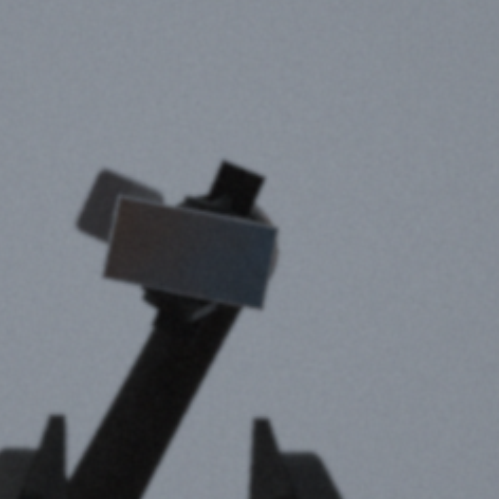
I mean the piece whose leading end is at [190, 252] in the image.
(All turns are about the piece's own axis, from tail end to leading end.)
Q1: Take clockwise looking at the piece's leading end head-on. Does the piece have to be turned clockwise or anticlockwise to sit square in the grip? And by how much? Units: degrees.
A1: clockwise, 12°
